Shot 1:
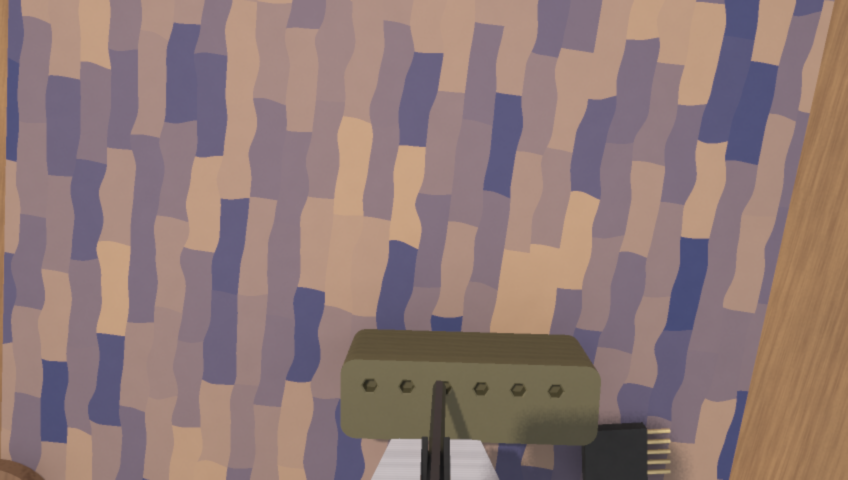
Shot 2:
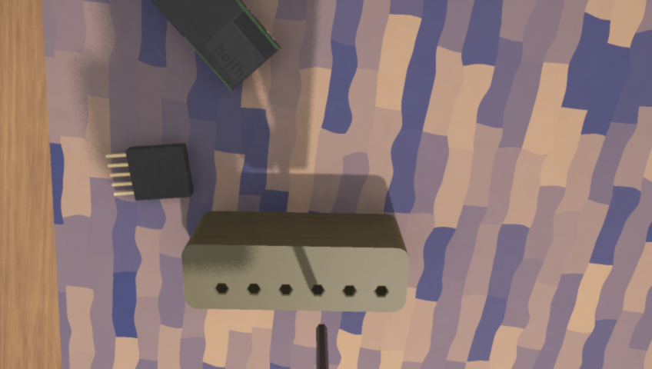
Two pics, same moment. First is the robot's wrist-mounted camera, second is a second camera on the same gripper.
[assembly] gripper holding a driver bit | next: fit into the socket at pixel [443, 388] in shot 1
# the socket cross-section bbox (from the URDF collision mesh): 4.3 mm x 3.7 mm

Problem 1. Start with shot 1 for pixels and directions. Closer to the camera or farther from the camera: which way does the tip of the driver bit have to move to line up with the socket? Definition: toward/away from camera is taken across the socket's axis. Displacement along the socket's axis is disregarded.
farther
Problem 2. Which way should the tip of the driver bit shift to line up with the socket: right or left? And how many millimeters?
1 mm right
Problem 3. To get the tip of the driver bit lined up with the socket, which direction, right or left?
right
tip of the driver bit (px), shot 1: [439, 385]
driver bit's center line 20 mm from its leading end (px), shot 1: [437, 419]
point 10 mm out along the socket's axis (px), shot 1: [444, 403]
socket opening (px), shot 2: [317, 290]
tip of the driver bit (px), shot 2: [321, 327]
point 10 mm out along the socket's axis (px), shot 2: [317, 307]
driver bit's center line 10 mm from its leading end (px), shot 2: [322, 348]
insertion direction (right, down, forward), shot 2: [0.00, -0.33, 0.95]
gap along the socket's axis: 12 mm
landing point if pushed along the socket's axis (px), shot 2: [321, 305]
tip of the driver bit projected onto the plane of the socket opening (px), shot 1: [439, 368]
